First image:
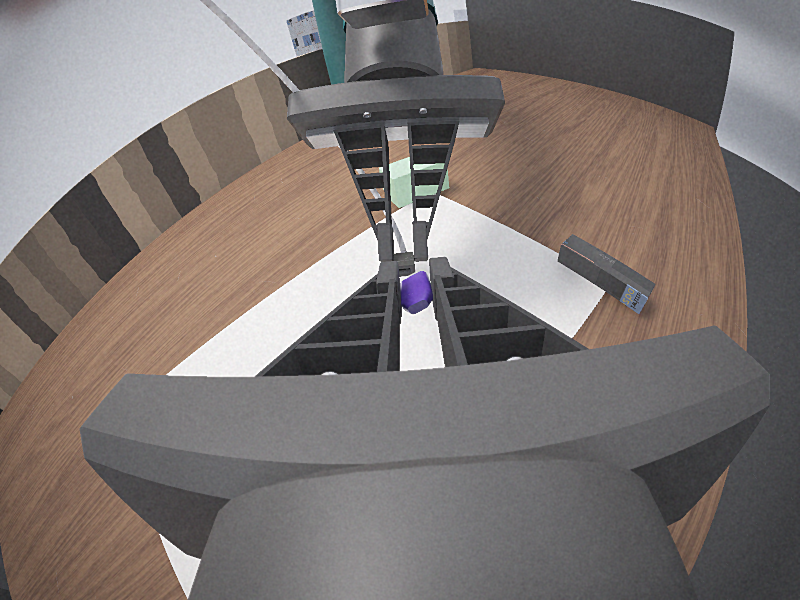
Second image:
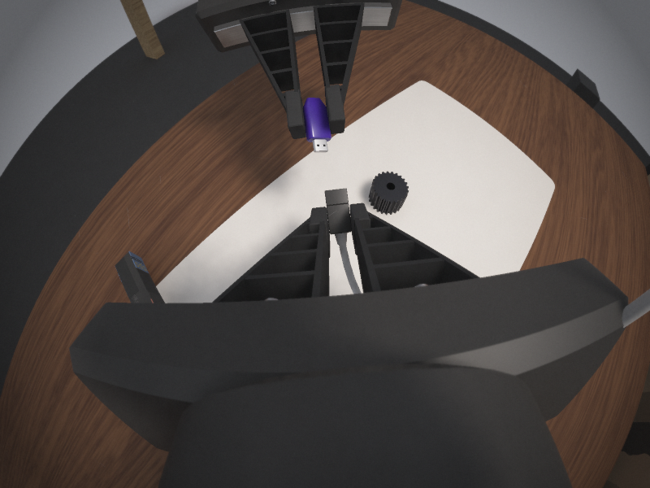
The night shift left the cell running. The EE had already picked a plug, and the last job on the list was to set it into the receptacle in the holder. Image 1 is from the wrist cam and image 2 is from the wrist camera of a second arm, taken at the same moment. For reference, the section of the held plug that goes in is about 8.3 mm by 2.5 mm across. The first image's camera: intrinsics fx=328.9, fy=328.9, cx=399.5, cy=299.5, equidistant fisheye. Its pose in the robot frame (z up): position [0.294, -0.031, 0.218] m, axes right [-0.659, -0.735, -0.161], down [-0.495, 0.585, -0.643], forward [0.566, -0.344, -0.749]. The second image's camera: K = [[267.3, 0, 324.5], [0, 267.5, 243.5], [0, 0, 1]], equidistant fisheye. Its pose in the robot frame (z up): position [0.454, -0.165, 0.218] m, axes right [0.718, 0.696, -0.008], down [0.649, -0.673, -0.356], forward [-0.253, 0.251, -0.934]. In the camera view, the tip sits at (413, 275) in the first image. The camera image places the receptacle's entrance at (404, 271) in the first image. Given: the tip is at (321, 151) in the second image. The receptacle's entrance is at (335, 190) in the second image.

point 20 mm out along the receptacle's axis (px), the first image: (404, 285)
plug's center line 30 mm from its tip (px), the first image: (417, 303)
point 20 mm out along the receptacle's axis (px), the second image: (331, 155)
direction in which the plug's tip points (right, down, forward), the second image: [0.14, 0.99, 0.04]
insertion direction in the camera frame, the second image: [0.12, 0.99, 0.03]
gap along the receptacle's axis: 21.4 mm
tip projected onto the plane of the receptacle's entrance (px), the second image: (326, 189)
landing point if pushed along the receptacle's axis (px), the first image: (412, 260)

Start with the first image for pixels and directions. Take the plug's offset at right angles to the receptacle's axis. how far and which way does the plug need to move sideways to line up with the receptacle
4.8 mm left

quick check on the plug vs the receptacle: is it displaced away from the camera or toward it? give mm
toward the camera, 5.9 mm

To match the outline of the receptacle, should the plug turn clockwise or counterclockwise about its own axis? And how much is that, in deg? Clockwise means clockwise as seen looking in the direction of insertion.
clockwise, 23.0 degrees

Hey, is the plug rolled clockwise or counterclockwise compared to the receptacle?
counterclockwise

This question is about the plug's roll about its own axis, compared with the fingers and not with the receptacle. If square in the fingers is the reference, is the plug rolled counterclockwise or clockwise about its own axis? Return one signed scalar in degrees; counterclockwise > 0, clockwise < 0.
24.0

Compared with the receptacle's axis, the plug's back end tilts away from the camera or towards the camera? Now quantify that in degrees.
towards, 0.4 degrees

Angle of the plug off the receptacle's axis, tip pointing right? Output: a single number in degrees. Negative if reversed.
-1.4
